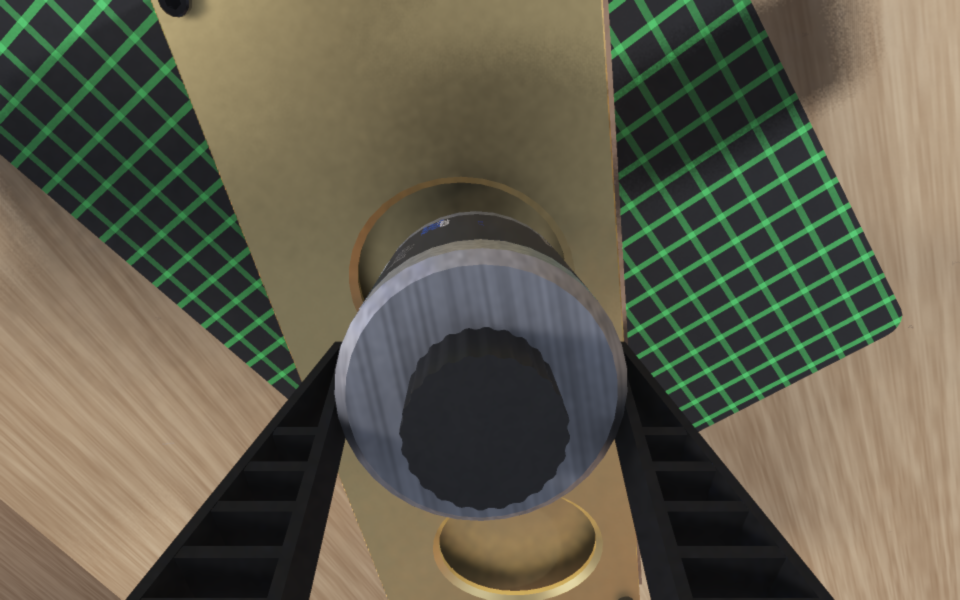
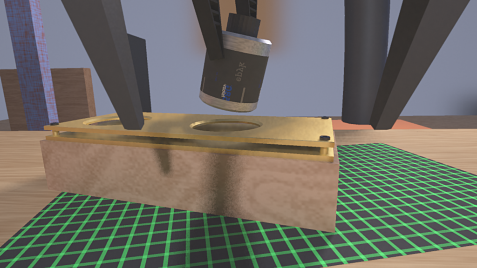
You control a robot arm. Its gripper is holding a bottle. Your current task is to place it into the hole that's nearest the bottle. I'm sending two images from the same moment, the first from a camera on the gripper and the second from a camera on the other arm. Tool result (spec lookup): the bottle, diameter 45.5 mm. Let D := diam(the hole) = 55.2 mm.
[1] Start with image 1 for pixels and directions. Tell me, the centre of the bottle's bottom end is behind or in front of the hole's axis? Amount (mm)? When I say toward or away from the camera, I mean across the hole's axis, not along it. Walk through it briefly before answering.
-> Image 1: leading end at (475, 307), hole at (462, 285)
Image 2: leading end at (227, 103), hole at (226, 124)
Let g be the gap along the axis, d the offset away from image 1's camera, and s the offset to the right in image 1
s ≈ 3.5 mm
In image 1 it looks 4.9 mm out along the axis: 0.48 g + 0.88 d - 0.02 s = 4.9
In image 2 it looks 16.1 mm out along the axis: 0.98 g + 0.09 d - 0.15 s = 16.1
Solving: g = 17.3 mm, d = -3.8 mm
Answer: in front, 3.8 mm

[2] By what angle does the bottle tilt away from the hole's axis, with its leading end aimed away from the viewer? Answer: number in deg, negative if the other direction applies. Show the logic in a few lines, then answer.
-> If it were straight, the bottle would be seen about 31° from end-on
It's seen about 15° from end-on
Its back end leans 31 - 15 = 16° toward the viewer, so its leading end points away from the viewer
Answer: 16

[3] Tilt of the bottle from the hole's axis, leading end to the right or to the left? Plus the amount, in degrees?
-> left, 1°
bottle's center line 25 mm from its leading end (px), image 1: (478, 341)
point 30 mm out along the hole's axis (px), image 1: (458, 351)
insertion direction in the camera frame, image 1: [0.00, -0.50, 0.87]
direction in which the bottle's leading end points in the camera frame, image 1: [-0.03, -0.25, 0.97]
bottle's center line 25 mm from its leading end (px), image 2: (233, 71)
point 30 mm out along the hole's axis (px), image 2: (225, 86)
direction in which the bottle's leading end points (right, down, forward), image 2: [-0.20, 0.92, 0.34]
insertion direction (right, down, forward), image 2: [0.01, 0.98, 0.21]
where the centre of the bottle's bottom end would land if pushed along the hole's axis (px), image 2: (228, 125)
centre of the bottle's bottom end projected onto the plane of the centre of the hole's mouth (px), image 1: (476, 273)
